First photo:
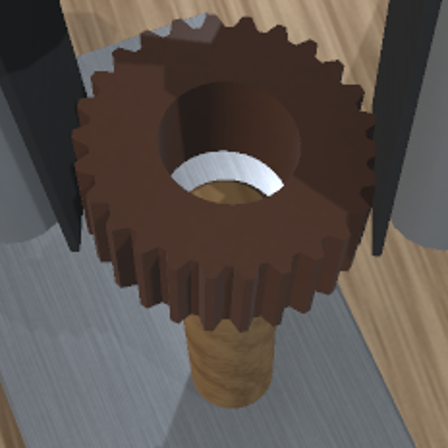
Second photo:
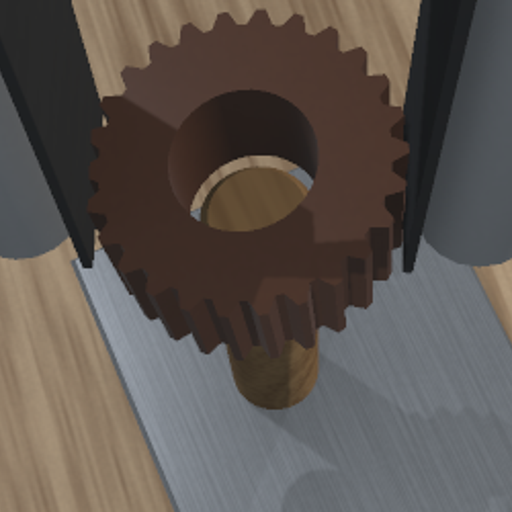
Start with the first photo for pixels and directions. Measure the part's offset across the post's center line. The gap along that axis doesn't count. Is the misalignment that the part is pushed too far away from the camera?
Yes

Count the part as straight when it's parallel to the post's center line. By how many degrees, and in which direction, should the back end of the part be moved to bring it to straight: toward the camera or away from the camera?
2°, toward the camera

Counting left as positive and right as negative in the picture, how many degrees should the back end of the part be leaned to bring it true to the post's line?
4°
